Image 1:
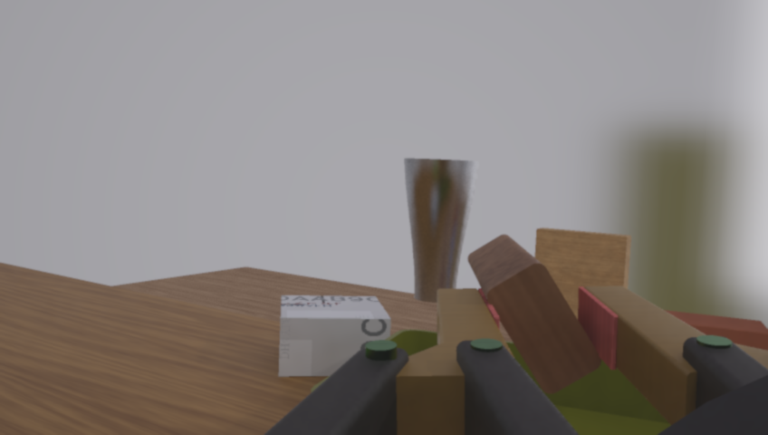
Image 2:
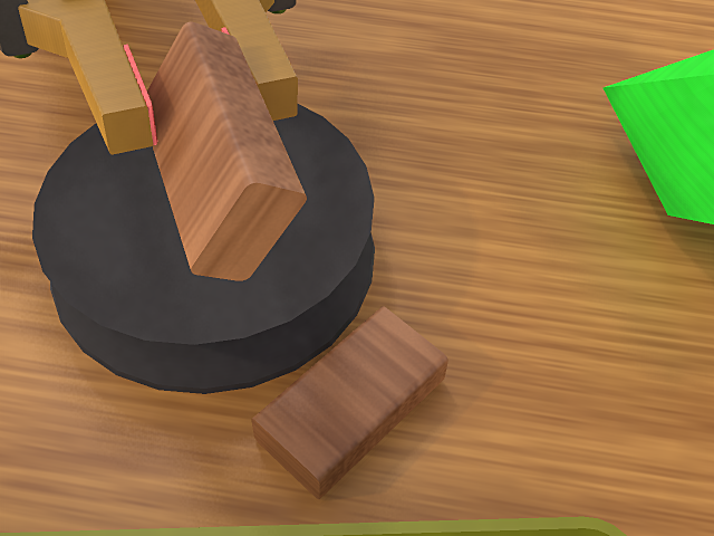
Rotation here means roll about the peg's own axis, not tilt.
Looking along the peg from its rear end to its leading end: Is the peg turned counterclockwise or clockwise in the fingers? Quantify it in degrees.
31° counterclockwise
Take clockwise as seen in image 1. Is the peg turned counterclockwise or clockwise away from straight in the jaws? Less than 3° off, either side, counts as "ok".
counterclockwise
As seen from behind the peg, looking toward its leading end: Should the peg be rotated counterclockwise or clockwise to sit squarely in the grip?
clockwise
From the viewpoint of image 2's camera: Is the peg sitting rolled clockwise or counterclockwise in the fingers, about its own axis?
clockwise
